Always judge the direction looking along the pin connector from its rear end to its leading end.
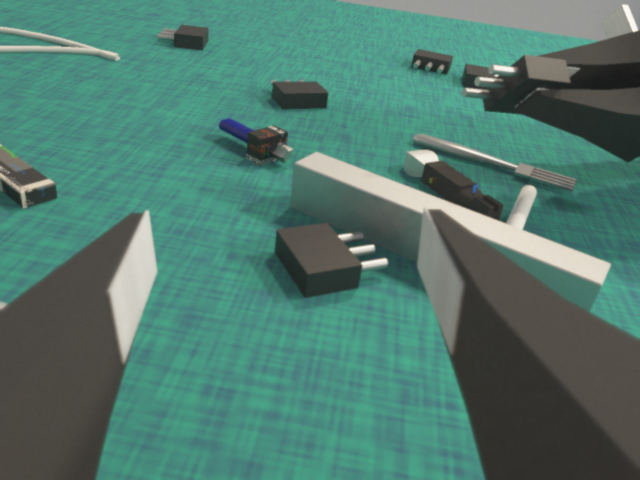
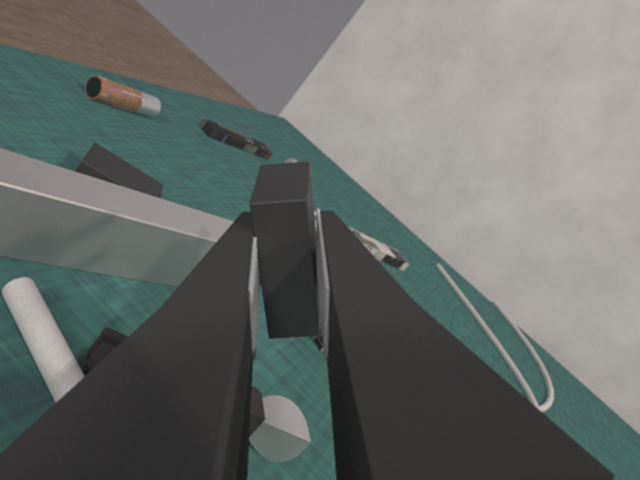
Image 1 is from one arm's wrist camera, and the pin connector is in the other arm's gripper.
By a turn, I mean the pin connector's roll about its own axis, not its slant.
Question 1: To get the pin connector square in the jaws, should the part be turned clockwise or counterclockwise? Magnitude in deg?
Clockwise, 5°
